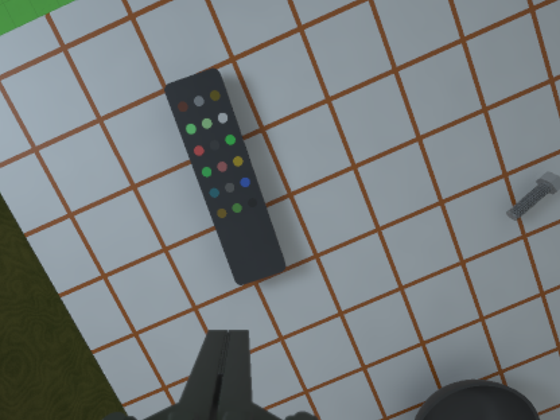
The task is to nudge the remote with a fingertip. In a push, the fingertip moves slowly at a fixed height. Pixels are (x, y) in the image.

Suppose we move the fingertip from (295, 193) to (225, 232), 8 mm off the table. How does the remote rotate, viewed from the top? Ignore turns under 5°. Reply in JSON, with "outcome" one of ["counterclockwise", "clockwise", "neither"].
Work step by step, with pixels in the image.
In the image, it goes mostly left.
The center of mass is at (228, 181).
The push's line passes below the center of mass.
Pushing left, below the center of mass, turns it clockwise.
Answer: {"outcome": "clockwise"}
